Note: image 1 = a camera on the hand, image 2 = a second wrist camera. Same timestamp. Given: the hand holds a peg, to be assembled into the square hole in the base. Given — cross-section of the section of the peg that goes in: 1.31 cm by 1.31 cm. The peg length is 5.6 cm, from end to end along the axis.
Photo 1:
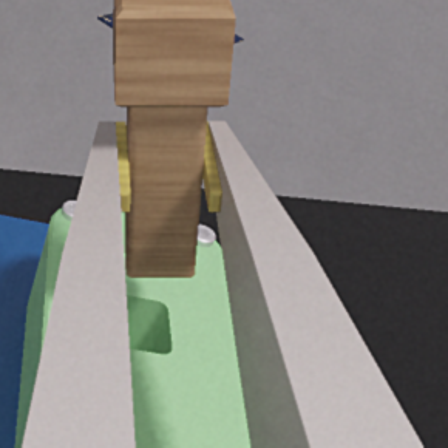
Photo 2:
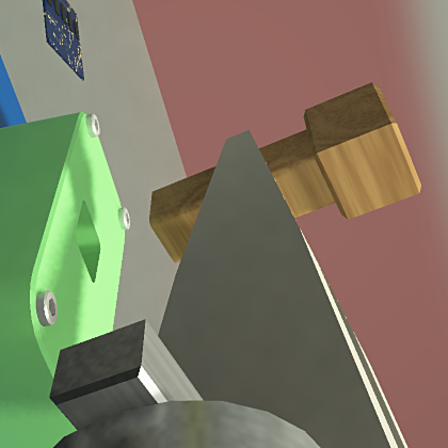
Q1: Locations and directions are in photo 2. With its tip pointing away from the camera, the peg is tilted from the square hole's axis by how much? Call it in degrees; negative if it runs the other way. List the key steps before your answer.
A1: If it were straight, the peg would be seen about 80° from end-on
It's seen about 72° from end-on
Its rear end leans 80 - 72 = 8° nearer to the camera, so its tip points further from the camera
Answer: 8
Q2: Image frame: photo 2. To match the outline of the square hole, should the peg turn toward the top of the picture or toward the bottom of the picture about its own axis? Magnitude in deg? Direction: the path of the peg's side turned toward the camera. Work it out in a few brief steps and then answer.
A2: Across its tip, its midline runs from (150, 205) to (176, 246)
Matched to the square hole, that would run from (150, 205) to (176, 246)
So it's rolled about 0°
Answer: 0°
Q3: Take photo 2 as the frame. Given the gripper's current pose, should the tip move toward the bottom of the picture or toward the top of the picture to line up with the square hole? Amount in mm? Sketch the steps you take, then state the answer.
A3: Tip at (164, 226), square hole at (88, 241)
Gap along the axis ≈ 17.8 mm
Pushed straight in, it lands at (88, 240)
Its miss has a component of 0.9 px toward the top of the picture
Scale that way ≈ 4.39 px/mm
Offset = 0.9 / 4.39 = 0.2 mm
Answer: 0.2 mm down
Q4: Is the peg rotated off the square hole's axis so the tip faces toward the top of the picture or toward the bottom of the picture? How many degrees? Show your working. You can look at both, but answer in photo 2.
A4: Tip at (164, 226)
50 mm back along its center line: (373, 144)
If it were straight, that would be at (383, 186)
The difference has a component of 42.0 px toward the top of the picture
At about 4.63 px/mm, that's 42.0 / 4.63 = 9.1 mm
Its rear end leans asin(9.1 / 50) = 10° that way, so its tip points toward the bottom of the picture
Answer: 10° down
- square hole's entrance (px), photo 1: (135, 322)
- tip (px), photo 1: (158, 254)
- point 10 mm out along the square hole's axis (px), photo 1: (148, 285)
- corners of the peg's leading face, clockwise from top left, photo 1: (123, 232), (189, 232), (196, 278), (125, 278)
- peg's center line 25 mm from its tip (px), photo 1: (163, 147)
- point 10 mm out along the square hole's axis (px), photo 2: (130, 233)
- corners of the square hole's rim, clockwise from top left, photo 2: (83, 196), (101, 245), (94, 287), (74, 236)
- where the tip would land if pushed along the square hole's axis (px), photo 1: (135, 321)
